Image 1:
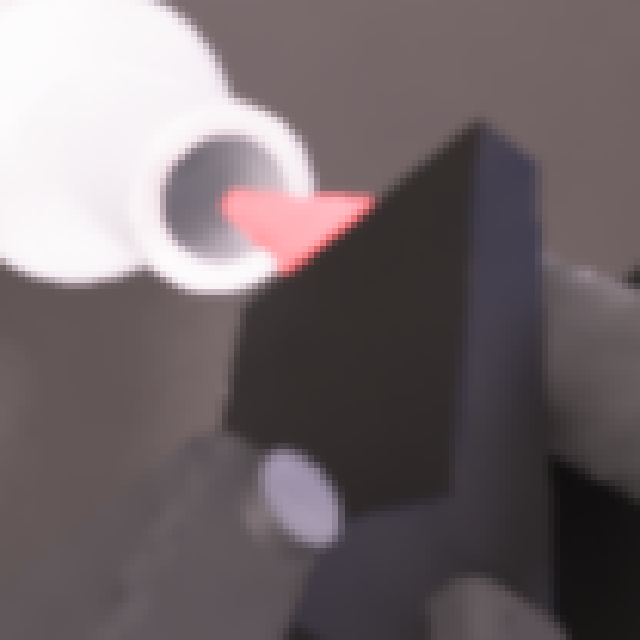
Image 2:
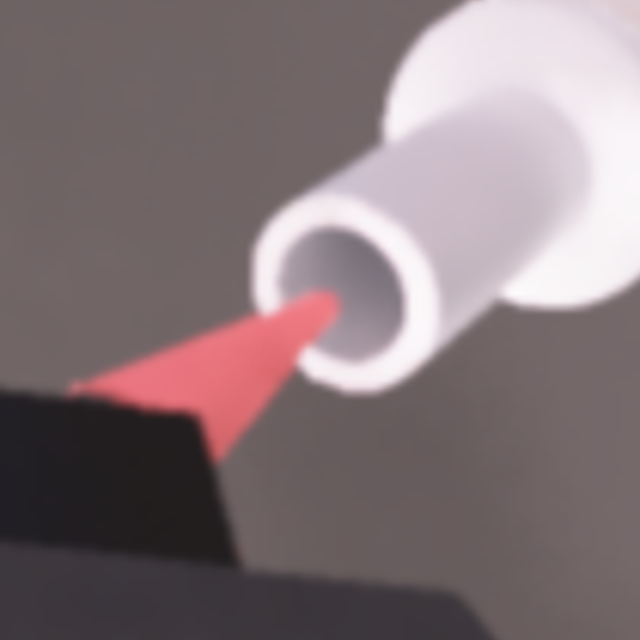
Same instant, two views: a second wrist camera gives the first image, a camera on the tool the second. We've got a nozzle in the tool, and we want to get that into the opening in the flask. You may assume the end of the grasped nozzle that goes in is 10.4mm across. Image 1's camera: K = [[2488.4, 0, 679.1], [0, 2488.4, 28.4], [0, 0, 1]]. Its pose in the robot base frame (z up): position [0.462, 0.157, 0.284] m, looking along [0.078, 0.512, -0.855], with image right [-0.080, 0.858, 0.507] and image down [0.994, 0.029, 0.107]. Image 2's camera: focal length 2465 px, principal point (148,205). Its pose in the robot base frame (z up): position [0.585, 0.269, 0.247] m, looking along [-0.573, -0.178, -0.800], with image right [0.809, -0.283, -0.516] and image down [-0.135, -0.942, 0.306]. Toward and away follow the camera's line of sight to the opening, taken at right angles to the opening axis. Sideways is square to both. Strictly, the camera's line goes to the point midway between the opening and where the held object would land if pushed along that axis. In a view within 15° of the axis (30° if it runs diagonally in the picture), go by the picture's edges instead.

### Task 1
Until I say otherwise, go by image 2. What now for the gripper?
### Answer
It's lined up and straight, so push it straight in.
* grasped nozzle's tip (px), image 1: (237,204)
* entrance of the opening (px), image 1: (225,199)
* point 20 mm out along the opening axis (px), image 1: (321,244)
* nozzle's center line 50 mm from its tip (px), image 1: (527,340)
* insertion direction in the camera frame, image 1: [-0.51, -0.11, 0.86]
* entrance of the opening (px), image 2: (341,294)
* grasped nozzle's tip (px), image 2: (326,304)
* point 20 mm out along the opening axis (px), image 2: (204,396)
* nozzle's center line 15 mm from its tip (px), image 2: (223,379)
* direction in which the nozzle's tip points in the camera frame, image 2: [0.52, -0.30, 0.80]
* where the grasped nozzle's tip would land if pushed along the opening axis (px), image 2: (341,293)
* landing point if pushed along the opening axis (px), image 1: (226,199)
